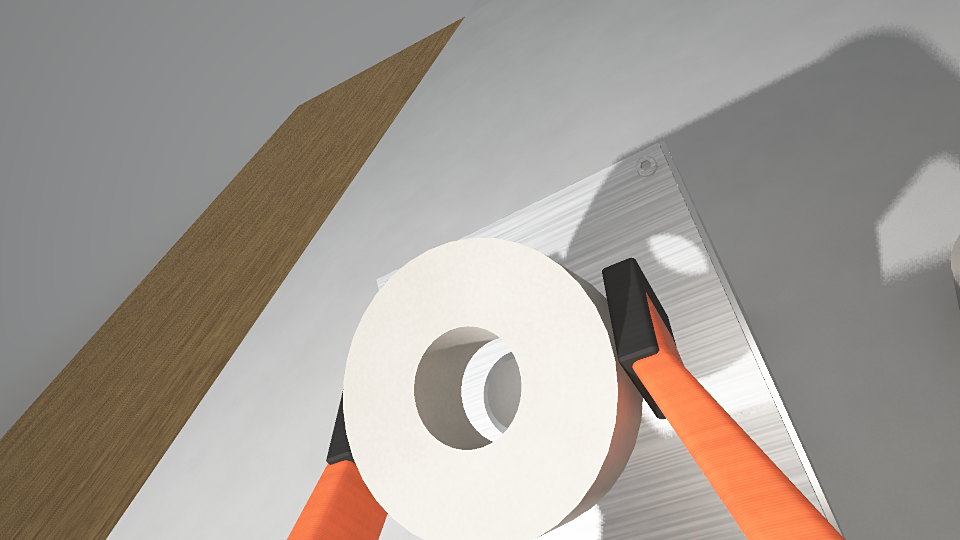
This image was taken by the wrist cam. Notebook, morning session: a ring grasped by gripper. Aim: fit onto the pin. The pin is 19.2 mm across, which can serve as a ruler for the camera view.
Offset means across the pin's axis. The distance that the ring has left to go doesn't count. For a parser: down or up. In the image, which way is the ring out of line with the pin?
up
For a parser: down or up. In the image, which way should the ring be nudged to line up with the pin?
down
